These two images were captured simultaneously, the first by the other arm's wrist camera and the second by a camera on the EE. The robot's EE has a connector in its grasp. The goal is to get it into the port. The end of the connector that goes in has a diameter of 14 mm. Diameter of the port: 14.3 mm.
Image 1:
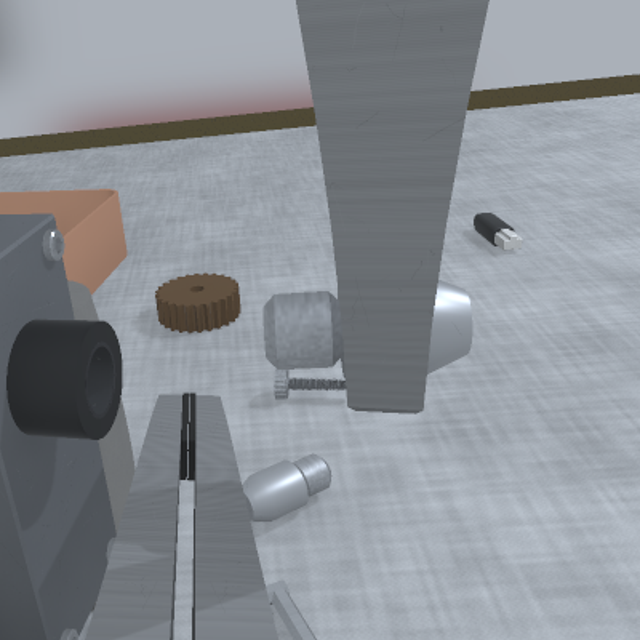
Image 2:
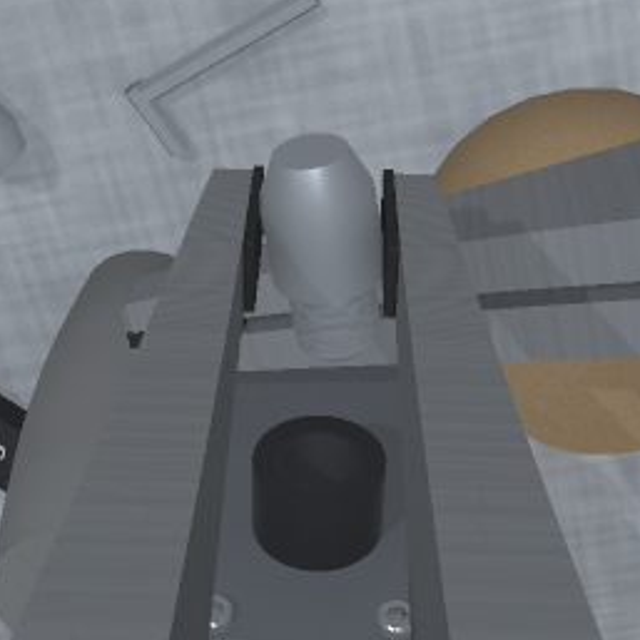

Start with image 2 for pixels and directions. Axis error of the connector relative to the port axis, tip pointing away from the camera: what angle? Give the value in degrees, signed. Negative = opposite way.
0
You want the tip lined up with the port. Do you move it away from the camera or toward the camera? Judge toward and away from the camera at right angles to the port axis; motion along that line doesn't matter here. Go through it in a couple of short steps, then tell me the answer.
Image 2: tip at [340, 342], port at [319, 459]
Image 1: tip at [264, 332], port at [101, 380]
Let g be the gap along the axis, d the offset away from image 2's camera, and s the offset to the right in image 2
s ≈ 3.0 mm
In image 2 it looks 18.4 mm out along the axis: 0.75 g + 0.66 d - 0.01 s = 18.4
In image 1 it looks -10.1 mm across the axis (down is positive): 0.86 d + 0.51 s = -10.1
Solving: g = 36.5 mm, d = -13.5 mm
Answer: Away
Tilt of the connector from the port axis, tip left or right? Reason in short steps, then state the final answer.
Tip at [340, 342]
30 mm back along its center line: [315, 183]
If it were straight, that would be at [346, 181]
The difference has a component of 31.2 px left
At about 6.49 px/mm, that's 31.2 / 6.49 = 4.8 mm
Its tail end leans asin(4.8 / 30) = 9° that way, so its tip points right
Answer: Right
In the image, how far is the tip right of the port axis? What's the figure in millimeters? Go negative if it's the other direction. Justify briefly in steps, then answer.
Tip at [340, 342], port at [319, 459]
Gap along the axis ≈ 36.2 mm
Pushed straight in, it lands at [334, 512]
Its miss has a component of 16.5 px right
Scale that way ≈ 5.53 px/mm
Offset = 16.5 / 5.53 = 3.0 mm
Answer: 3.0
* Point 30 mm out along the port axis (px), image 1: [240, 386]
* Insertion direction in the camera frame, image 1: [-0.96, -0.03, 0.27]
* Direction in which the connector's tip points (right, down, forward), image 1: [-0.99, 0.05, 0.13]
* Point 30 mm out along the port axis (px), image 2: [323, 324]
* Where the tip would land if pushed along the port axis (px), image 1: [85, 328]
